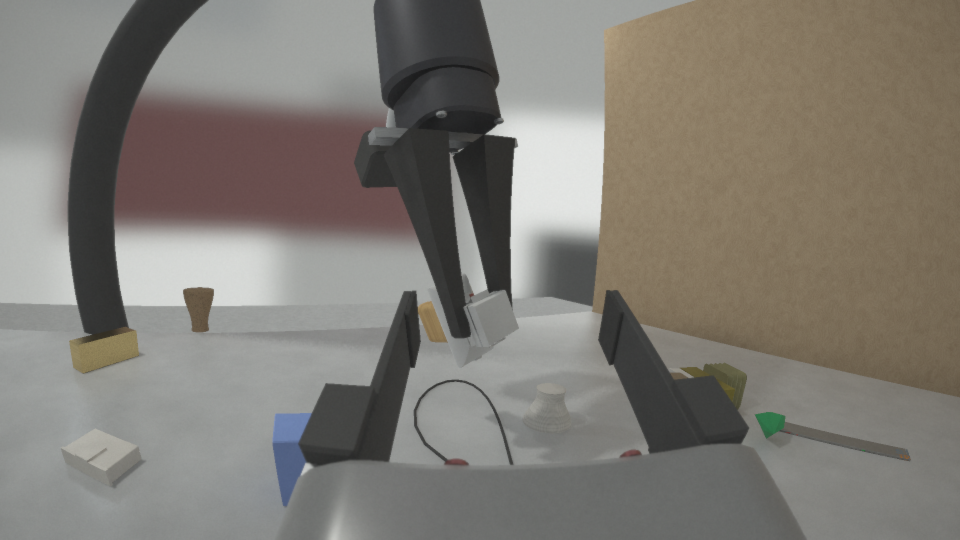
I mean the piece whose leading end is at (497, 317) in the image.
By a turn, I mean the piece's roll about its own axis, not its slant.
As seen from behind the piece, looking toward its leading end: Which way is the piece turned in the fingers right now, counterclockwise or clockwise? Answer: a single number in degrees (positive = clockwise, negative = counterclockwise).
12.5
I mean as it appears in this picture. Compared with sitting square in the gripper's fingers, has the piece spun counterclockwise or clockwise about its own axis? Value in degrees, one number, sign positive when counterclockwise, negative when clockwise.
12.5
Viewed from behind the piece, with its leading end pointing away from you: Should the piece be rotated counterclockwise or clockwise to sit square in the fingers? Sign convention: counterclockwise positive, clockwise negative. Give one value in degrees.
12.5
